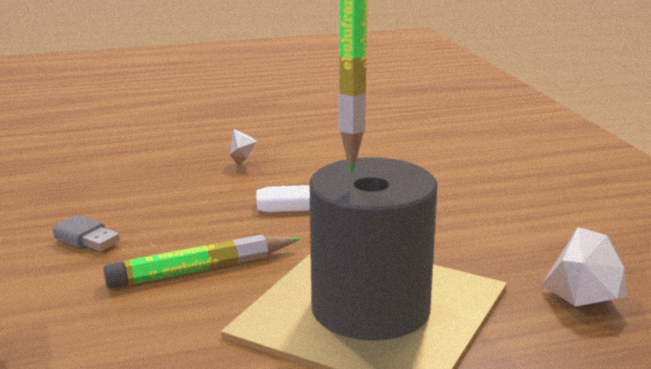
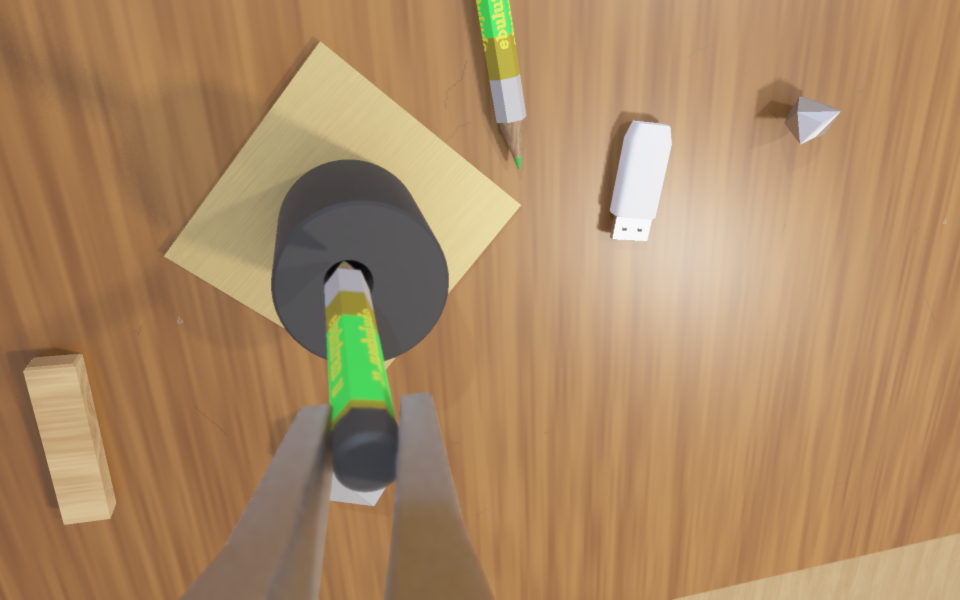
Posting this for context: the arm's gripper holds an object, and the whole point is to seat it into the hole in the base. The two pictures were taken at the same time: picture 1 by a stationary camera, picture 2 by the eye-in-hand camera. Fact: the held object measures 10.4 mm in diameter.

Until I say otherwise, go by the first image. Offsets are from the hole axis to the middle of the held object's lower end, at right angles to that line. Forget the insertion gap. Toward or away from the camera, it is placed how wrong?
Too much toward the camera
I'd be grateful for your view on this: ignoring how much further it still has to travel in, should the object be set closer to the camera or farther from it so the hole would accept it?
farther
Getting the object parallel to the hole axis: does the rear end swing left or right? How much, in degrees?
0.2° left
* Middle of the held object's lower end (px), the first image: (351, 173)
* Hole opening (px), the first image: (371, 184)
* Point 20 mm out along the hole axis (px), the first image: (372, 133)
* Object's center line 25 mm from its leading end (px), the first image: (352, 107)
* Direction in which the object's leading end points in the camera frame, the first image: [0.00, 0.91, 0.41]
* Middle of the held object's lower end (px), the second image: (343, 263)
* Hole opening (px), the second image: (348, 283)
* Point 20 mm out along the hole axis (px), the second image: (353, 312)
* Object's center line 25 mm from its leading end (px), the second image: (348, 300)
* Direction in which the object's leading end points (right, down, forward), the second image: [-0.22, -0.38, 0.90]
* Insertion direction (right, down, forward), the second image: [-0.23, -0.38, 0.90]
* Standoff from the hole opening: 5.6 mm
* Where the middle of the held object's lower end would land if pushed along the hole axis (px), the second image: (342, 256)
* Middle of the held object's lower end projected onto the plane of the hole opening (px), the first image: (351, 187)
